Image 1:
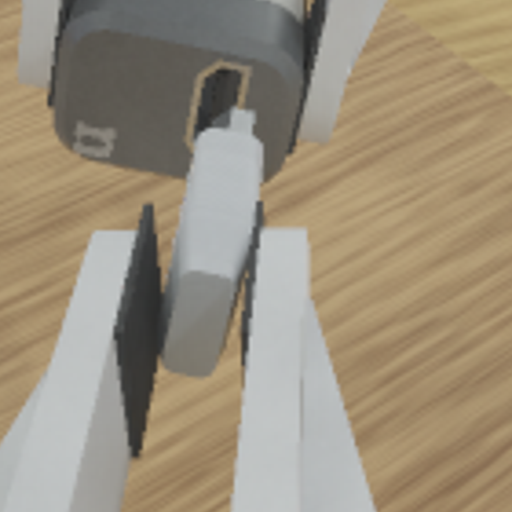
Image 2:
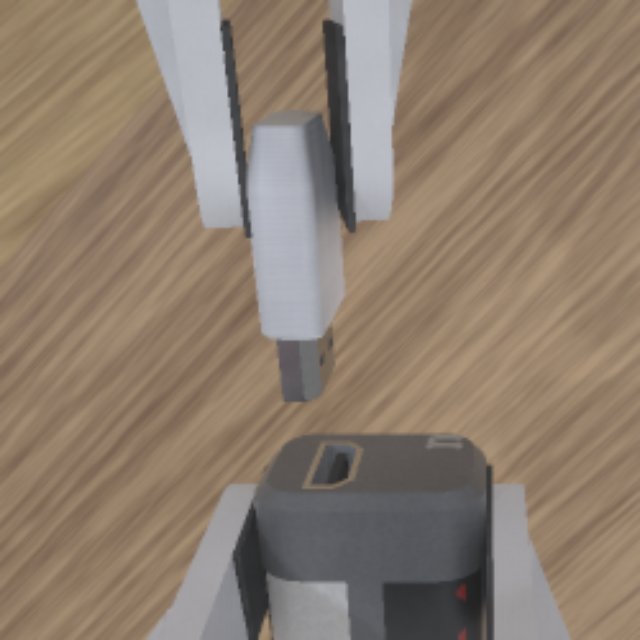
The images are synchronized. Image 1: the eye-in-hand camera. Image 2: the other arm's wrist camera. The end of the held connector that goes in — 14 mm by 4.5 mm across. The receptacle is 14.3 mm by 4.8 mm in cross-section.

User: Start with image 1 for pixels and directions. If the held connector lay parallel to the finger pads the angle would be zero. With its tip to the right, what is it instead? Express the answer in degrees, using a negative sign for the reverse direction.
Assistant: 0
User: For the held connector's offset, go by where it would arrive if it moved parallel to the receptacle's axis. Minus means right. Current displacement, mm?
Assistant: -1.9 mm
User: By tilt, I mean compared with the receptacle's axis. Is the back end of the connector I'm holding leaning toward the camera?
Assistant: Yes.
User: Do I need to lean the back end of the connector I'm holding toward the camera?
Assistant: No.
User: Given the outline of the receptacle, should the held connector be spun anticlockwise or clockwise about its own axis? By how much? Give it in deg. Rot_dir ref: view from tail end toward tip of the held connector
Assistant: Anticlockwise, 1°
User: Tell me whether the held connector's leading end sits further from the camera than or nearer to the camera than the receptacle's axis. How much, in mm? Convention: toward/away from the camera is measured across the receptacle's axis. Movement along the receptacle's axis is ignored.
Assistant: Nearer, 3.0 mm
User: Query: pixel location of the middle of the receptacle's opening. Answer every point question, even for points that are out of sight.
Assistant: (215,113)
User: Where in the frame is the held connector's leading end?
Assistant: (224,156)
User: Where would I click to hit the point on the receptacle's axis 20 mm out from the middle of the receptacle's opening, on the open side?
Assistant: (200,206)
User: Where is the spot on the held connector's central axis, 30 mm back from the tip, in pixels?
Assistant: (200,309)
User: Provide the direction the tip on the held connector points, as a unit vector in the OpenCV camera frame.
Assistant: [0.03, -0.56, 0.83]
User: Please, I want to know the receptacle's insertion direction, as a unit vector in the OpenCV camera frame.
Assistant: [0.04, -0.62, 0.79]
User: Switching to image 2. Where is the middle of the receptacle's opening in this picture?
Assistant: (335,463)
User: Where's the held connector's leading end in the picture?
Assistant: (311,381)
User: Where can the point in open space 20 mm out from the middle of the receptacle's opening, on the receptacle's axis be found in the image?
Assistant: (325,325)
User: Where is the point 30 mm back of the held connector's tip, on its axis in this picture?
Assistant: (290,143)
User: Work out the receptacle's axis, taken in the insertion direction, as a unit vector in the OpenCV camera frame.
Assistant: [0.00, 0.91, 0.41]
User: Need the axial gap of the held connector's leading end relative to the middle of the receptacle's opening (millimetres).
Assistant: 13.4 mm
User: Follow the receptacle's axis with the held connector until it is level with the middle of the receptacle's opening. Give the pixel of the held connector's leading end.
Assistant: (319,473)
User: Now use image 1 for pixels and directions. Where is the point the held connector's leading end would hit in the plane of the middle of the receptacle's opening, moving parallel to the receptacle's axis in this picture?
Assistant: (233,97)
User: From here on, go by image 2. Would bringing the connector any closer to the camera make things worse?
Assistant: Yes
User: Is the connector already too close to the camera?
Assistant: Yes
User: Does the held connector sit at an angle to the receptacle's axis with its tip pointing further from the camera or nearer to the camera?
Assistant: Further
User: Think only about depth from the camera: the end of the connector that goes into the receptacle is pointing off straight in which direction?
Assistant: Away from the camera
